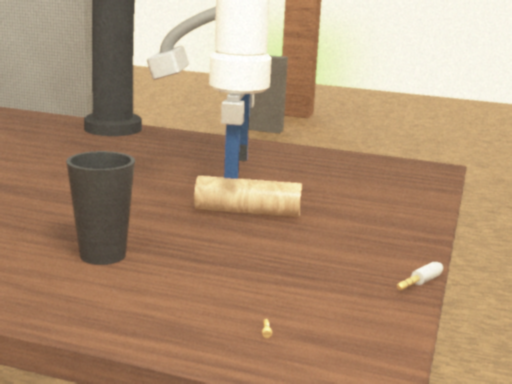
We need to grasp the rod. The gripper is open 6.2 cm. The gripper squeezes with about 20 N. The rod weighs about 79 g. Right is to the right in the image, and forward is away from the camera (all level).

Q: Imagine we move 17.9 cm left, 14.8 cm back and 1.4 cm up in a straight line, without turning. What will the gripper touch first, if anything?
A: The cup
